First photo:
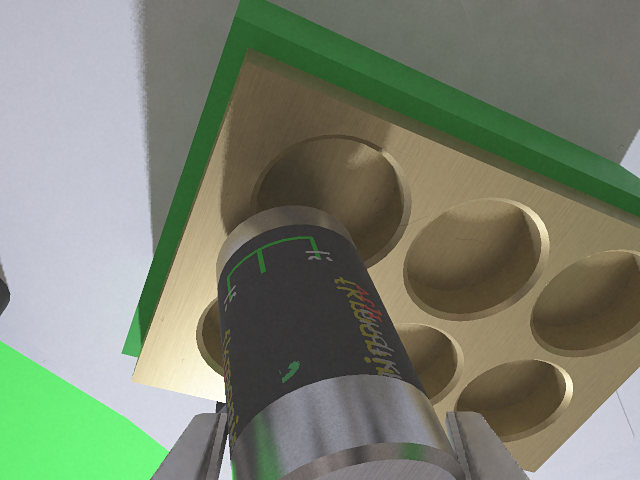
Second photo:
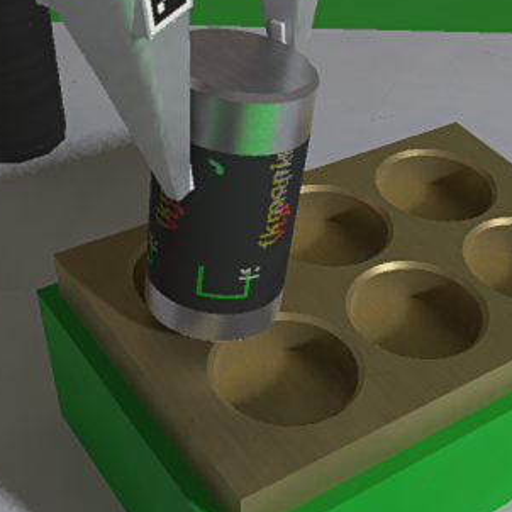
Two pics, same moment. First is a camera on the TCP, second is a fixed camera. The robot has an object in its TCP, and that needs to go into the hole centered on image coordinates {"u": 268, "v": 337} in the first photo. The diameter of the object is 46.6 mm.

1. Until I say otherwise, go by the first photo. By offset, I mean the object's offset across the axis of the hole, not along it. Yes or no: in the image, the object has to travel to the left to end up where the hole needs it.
Yes
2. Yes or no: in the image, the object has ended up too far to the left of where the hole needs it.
No
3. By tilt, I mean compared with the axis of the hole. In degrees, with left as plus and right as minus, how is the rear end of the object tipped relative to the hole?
-7°
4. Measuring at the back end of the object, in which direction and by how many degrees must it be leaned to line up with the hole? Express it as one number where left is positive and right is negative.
+7°
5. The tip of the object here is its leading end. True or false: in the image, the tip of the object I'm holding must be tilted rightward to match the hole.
True
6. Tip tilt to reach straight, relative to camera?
2° away from the camera.
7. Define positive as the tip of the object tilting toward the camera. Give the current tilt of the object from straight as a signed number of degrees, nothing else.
2
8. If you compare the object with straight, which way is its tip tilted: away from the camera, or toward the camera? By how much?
Toward the camera, 2 degrees
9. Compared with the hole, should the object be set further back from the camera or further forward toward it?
Further back
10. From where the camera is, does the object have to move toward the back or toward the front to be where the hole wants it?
back
